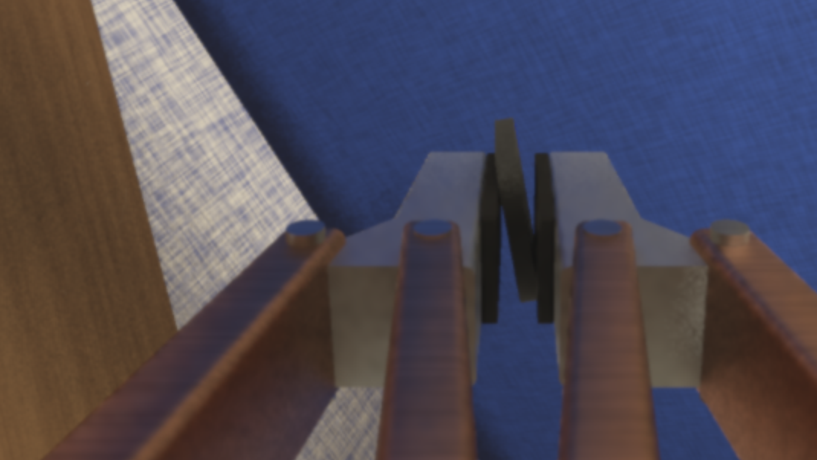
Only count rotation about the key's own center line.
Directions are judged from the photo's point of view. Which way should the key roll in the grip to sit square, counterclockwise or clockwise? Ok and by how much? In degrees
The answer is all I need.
Clockwise, 9 deg
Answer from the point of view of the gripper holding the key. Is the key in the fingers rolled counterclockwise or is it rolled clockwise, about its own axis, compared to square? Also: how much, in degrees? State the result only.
Counterclockwise, 9 deg
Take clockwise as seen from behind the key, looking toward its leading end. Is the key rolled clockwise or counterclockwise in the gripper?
Counterclockwise
